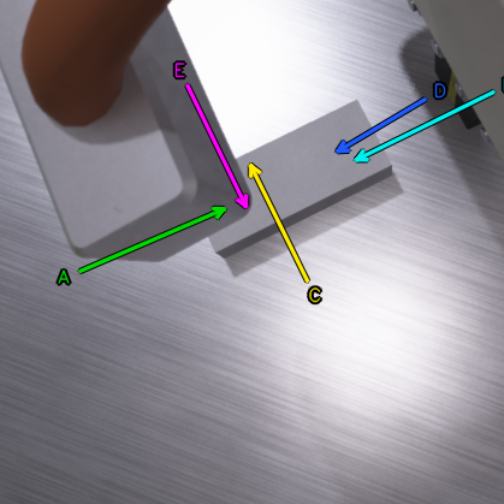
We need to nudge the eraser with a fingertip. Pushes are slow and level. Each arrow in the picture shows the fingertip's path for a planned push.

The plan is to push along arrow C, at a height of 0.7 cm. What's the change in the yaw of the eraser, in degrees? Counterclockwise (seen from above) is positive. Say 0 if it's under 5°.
-51
